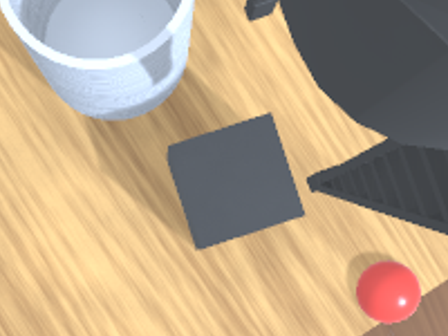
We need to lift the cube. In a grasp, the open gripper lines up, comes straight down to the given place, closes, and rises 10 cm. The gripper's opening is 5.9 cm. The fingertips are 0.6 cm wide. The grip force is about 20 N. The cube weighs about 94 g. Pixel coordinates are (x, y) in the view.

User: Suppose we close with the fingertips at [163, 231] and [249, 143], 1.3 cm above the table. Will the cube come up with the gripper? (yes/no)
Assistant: no
